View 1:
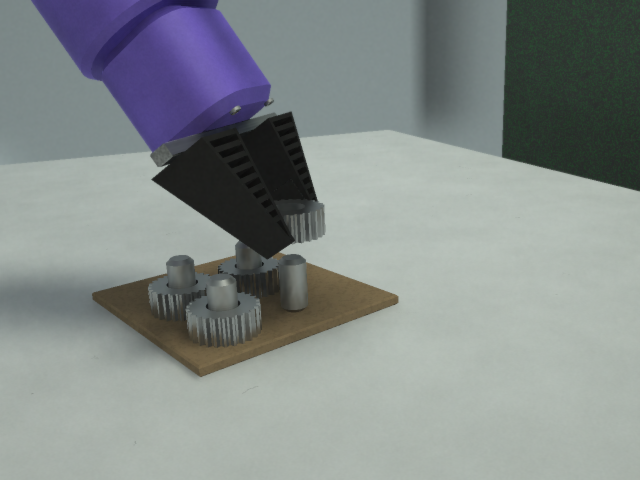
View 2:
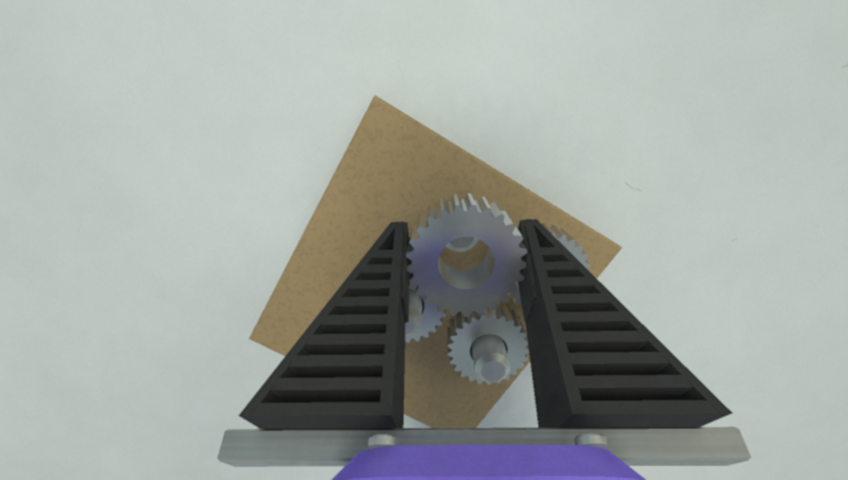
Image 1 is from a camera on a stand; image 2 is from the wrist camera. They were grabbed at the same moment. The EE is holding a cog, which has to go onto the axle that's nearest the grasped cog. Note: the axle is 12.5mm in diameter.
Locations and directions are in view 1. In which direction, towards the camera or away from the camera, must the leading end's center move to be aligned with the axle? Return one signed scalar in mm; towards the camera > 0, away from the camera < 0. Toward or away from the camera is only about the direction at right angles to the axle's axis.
0.1
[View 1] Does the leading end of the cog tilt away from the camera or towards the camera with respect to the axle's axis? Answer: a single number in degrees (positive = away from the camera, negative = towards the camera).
0
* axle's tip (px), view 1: (291, 257)
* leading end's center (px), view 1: (290, 234)
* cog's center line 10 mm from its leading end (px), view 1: (289, 212)
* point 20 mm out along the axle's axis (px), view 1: (289, 213)
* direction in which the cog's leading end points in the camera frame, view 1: [0.04, 0.96, 0.28]
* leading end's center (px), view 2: (462, 246)
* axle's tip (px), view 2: (460, 235)
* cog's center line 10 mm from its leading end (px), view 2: (465, 259)
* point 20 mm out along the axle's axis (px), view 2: (465, 259)
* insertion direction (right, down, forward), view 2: [0.02, -0.33, 0.94]
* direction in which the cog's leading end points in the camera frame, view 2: [0.02, -0.33, 0.94]
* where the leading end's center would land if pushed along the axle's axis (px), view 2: (460, 235)
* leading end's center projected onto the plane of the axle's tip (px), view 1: (291, 257)
